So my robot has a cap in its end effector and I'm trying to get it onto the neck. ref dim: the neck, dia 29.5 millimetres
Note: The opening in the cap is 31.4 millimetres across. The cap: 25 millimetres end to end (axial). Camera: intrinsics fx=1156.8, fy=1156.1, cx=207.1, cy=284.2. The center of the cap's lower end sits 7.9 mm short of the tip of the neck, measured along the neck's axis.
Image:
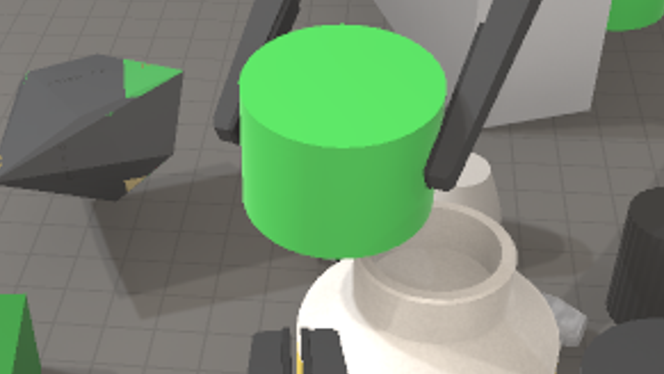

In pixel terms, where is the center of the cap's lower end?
(337, 194)
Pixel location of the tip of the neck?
(434, 247)
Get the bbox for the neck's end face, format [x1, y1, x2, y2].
[357, 200, 513, 299]
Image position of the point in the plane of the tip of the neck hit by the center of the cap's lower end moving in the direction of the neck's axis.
(336, 227)
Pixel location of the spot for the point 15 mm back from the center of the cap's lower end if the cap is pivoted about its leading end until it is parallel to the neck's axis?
(339, 125)
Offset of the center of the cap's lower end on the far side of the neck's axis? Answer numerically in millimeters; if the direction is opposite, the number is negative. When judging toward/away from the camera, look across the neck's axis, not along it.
4.2
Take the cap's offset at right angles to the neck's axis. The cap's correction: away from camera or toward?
Toward the camera.
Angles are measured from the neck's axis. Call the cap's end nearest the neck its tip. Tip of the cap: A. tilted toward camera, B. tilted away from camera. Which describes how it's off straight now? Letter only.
B
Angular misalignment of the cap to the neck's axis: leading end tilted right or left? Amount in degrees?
0.6° left
